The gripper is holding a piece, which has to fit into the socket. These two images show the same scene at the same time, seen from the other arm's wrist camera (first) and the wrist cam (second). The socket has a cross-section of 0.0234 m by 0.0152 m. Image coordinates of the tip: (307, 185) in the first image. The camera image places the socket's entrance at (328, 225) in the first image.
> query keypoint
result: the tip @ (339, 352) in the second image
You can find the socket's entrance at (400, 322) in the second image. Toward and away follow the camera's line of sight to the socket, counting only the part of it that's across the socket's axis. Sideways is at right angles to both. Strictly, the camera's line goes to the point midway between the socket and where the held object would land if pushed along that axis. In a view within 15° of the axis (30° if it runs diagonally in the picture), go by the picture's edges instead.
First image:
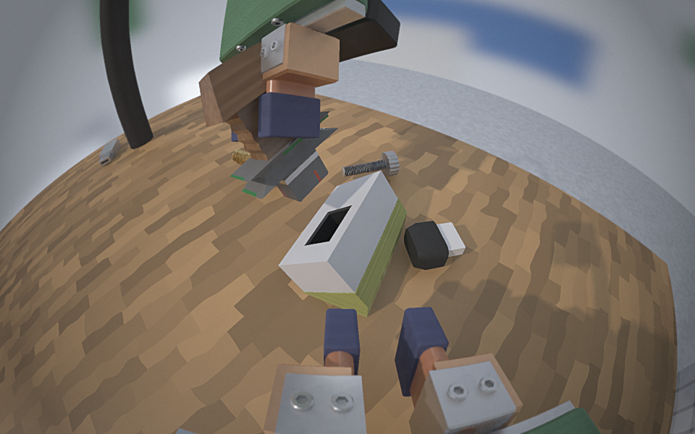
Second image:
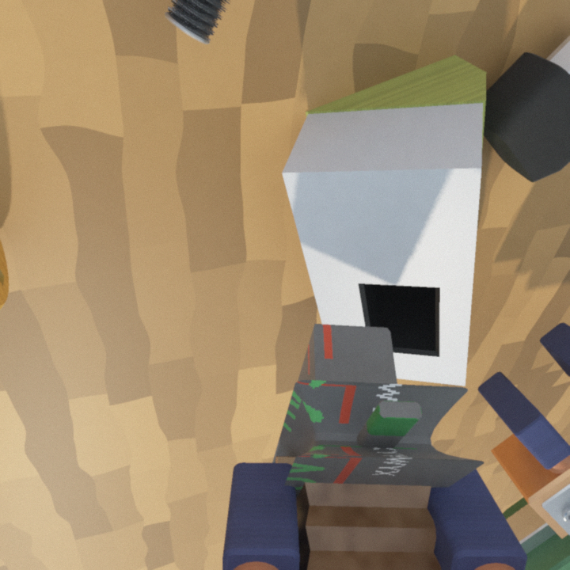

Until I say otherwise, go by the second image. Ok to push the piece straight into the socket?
No. Swing the piece's tail end 15 deg to the left and 5 deg toward the viewer, pivoting on its tip. Twist it 19 deg anticlockwise, as seen from its tail end. Move the piece 11.3 mm to the right and 10.5 mm away from the viewer. Then guide it straight in.
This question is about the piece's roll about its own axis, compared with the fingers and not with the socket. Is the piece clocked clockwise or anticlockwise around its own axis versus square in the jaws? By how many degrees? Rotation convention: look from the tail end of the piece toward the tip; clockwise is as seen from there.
clockwise, 4 deg
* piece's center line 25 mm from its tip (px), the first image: (281, 146)
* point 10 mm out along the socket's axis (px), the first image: (316, 209)
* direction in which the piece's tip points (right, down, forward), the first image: [0.40, 0.67, 0.63]
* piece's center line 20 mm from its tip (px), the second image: (346, 457)
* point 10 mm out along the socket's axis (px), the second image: (395, 358)
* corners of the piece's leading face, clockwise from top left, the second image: (314, 323), (386, 327), (360, 377), (299, 374)
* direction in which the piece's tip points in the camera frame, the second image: [0.00, -0.81, 0.58]
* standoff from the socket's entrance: 18.3 mm
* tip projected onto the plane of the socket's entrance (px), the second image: (355, 283)
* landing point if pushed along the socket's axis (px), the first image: (327, 212)
